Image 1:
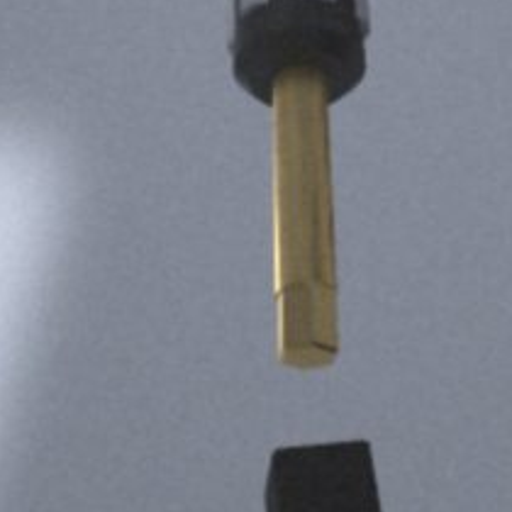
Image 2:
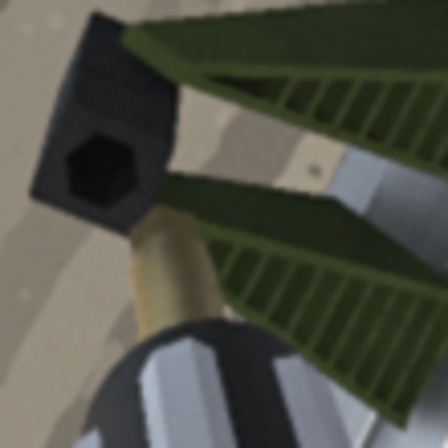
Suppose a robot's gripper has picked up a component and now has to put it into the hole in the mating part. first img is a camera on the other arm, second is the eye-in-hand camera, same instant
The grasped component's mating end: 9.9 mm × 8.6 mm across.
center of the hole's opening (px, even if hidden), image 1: [315, 467]
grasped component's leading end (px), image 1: [308, 358]
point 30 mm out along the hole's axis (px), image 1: [291, 286]
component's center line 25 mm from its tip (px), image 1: [304, 210]
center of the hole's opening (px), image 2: [101, 171]
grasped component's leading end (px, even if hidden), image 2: [165, 241]
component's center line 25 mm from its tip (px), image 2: [182, 323]
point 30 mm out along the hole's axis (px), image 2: [82, 270]
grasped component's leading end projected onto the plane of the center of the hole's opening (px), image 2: [169, 203]
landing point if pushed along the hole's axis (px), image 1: [319, 436]
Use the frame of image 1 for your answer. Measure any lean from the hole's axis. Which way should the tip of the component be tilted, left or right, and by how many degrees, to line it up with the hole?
Right, 6 degrees
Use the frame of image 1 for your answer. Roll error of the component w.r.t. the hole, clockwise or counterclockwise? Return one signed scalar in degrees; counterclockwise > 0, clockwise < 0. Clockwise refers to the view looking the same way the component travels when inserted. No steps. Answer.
+3
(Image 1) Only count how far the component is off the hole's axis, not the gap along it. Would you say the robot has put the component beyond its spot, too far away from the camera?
No
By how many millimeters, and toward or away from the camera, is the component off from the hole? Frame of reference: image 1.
9.9 mm toward the camera.
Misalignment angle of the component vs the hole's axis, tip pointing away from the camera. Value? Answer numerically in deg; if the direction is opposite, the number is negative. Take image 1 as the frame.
+4
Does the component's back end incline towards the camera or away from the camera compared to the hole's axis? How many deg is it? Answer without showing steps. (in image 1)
towards, 4 degrees
